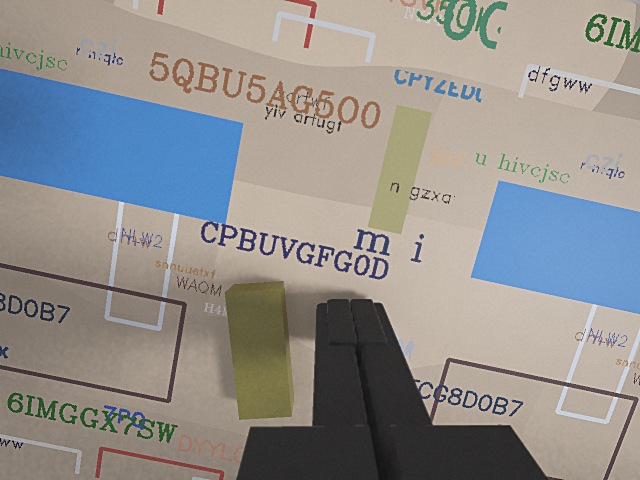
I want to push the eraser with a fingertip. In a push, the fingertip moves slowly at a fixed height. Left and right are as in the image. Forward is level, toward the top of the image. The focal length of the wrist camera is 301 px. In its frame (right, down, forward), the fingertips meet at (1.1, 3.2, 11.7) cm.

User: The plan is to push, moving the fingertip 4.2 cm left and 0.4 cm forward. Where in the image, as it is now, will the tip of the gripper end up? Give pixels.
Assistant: (240, 311)

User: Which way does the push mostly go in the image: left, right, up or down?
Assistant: left

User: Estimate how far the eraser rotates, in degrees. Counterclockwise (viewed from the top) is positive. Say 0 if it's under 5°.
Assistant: 51
